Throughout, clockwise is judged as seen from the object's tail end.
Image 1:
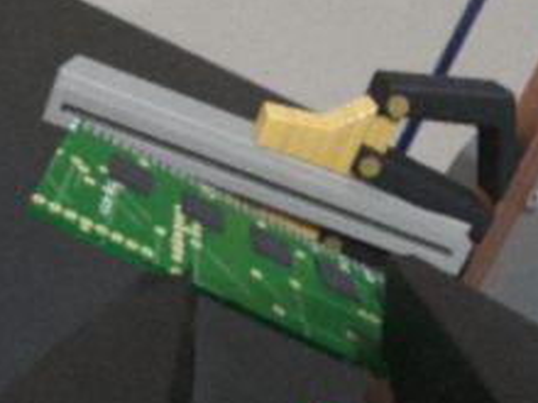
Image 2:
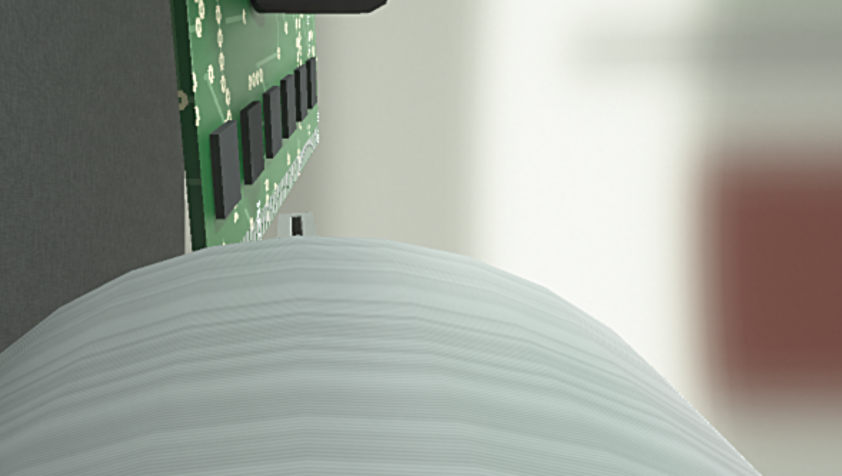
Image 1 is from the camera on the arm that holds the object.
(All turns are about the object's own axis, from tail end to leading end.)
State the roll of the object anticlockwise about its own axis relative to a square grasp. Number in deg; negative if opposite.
-30.0
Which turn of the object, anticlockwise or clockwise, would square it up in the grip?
anticlockwise
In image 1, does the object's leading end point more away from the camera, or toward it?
away
